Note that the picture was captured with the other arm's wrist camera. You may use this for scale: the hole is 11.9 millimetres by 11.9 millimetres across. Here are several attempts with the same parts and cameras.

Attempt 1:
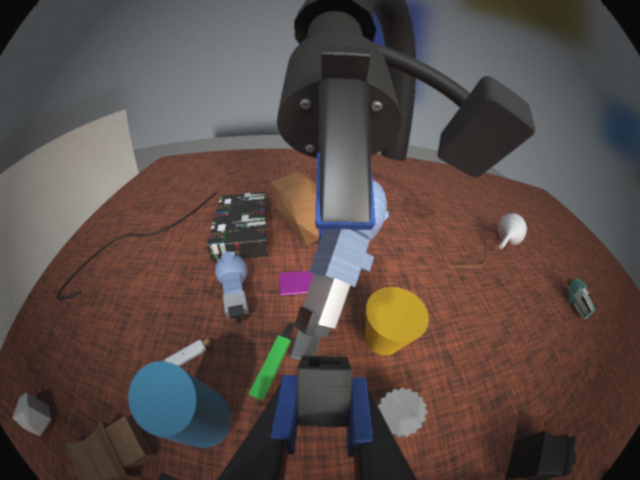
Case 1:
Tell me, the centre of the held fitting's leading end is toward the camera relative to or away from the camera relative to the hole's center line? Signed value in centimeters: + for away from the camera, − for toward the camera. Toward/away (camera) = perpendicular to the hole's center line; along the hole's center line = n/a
0.1

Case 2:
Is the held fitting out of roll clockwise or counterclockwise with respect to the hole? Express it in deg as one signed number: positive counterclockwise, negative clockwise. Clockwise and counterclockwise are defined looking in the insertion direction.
29

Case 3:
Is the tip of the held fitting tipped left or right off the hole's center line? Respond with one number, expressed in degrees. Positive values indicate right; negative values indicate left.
-18
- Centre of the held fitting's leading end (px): [311, 333]
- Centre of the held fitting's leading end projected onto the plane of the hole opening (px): [311, 361]
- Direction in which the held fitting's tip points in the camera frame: [-0.33, 0.92, -0.22]
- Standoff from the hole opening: 1.1 cm

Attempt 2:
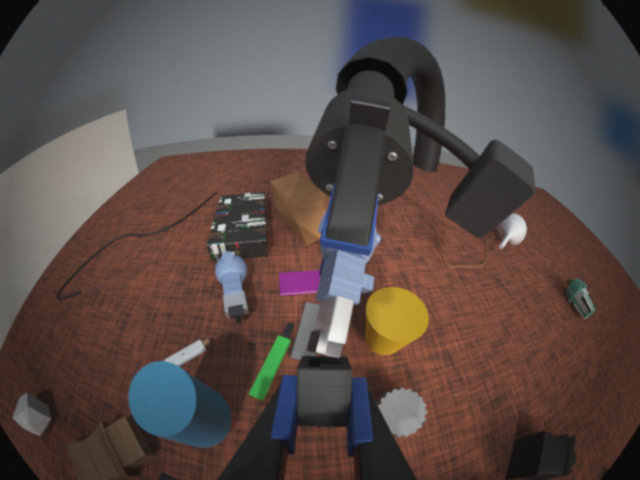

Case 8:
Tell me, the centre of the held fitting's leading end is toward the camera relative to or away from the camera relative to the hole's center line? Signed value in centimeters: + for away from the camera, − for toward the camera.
0.1

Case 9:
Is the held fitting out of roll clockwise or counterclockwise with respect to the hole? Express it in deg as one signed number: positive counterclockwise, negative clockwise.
21

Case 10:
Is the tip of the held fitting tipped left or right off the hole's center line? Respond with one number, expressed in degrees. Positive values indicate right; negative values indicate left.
-11
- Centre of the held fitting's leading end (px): [324, 354]
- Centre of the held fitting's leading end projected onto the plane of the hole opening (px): [324, 361]
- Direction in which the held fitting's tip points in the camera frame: [-0.22, 0.86, -0.46]
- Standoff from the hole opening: 0.3 cm

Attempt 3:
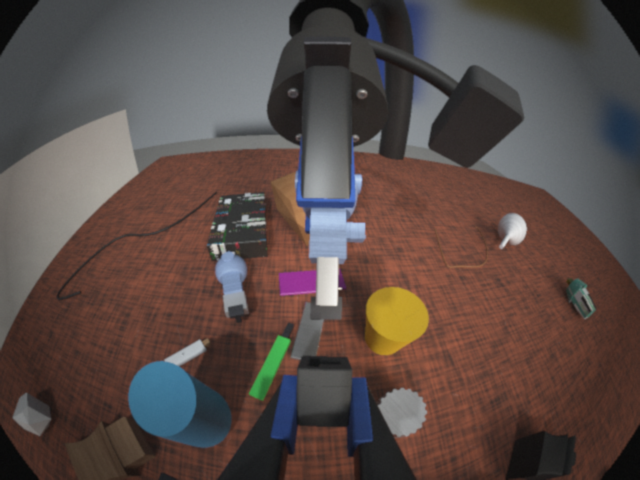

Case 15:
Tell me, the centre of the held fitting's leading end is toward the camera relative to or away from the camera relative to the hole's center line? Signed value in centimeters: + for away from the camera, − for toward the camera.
0.0

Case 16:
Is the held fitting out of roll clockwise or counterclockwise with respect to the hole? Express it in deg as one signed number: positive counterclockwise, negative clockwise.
0

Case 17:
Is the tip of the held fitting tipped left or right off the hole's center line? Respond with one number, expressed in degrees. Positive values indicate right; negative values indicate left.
0
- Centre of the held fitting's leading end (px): [326, 318]
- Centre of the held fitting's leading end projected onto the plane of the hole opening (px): [324, 362]
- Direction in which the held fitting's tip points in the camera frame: [-0.03, 0.97, -0.24]
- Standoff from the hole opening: 1.7 cm

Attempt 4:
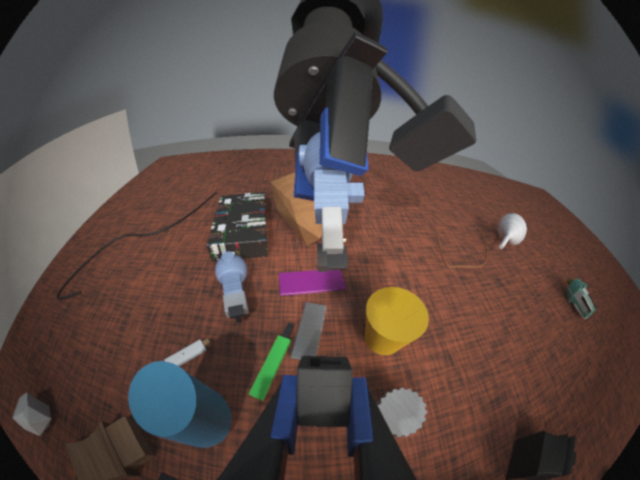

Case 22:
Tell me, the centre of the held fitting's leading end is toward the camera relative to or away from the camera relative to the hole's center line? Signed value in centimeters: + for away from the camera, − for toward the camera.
0.0

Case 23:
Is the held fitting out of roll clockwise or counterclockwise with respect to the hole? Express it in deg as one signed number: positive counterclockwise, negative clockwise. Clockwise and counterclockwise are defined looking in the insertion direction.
0

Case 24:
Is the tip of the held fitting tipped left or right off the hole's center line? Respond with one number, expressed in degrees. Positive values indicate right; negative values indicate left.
2
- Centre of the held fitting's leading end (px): [332, 269]
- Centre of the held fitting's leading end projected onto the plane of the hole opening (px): [330, 362]
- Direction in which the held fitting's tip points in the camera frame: [0.01, 0.94, -0.34]
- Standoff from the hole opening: 3.6 cm

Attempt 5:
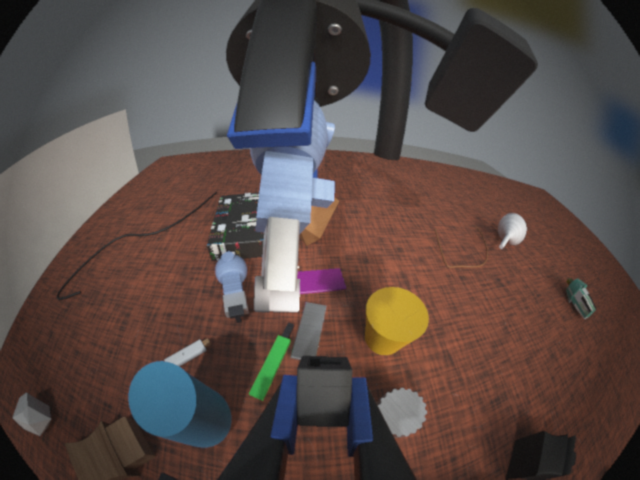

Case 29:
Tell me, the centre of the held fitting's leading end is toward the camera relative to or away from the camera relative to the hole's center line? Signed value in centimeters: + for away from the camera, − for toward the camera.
-2.7

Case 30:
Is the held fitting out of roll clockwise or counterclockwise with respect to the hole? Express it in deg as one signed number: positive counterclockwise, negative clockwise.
18

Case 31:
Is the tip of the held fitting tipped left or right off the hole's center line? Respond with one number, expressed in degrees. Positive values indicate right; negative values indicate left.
0
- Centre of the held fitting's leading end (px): [275, 310]
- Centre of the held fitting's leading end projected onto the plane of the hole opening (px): [274, 387]
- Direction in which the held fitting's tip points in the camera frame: [-0.03, 0.98, -0.21]
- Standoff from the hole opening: 2.1 cm
